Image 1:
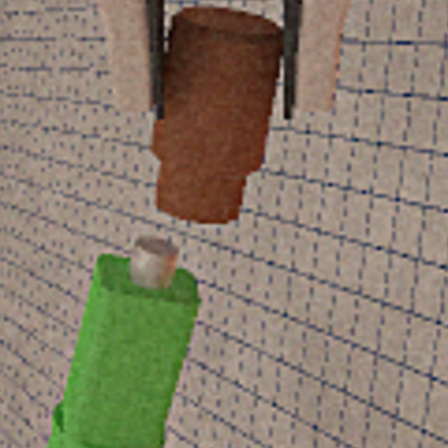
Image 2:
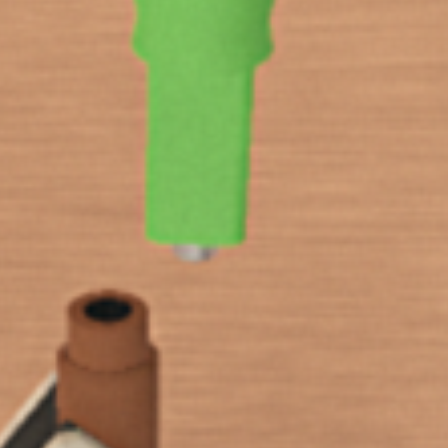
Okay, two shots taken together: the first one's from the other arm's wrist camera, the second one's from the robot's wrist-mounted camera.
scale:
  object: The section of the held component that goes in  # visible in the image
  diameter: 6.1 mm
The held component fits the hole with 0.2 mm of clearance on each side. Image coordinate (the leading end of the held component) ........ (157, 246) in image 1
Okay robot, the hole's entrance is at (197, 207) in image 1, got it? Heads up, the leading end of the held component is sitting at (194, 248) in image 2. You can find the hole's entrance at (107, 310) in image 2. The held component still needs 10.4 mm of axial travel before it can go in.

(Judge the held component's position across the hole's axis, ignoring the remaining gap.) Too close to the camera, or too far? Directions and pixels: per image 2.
Too close.
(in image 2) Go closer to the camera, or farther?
Farther.
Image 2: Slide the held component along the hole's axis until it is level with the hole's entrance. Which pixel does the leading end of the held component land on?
(192, 321)
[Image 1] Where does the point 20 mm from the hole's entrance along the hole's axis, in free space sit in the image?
(172, 350)
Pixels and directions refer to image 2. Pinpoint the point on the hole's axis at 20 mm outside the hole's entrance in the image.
(107, 167)
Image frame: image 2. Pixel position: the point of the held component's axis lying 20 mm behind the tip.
(200, 105)
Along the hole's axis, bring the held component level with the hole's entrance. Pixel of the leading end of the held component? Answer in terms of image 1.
(169, 173)
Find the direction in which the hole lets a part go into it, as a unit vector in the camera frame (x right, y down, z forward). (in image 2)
[-0.02, 0.86, 0.51]
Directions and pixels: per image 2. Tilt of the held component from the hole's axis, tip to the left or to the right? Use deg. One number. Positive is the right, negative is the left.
0
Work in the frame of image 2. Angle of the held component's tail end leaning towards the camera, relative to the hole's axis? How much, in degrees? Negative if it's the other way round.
6
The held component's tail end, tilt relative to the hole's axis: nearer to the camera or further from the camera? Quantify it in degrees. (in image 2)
Nearer, 6 degrees
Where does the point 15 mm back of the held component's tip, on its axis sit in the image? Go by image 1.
(131, 344)
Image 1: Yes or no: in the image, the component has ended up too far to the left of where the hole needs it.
Yes
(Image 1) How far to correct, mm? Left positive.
-4.1 mm
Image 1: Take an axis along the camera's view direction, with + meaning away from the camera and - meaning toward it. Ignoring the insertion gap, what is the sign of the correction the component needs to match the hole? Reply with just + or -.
-
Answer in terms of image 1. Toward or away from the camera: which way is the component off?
Away from the camera
